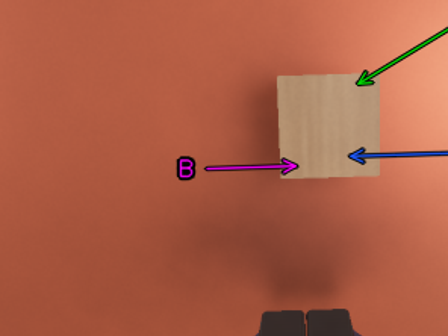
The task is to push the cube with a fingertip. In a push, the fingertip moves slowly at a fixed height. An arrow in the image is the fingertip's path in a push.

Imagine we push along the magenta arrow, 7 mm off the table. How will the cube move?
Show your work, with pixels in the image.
The push goes from [206, 168] to [295, 166].
In the image, it goes mostly right.
The center of mass is at [327, 124].
The push's line passes below the center of mass.
Pushing right, below the center of mass, turns it counterclockwise.
Answer: It slides, and turns counterclockwise by about 40° (seen from above).
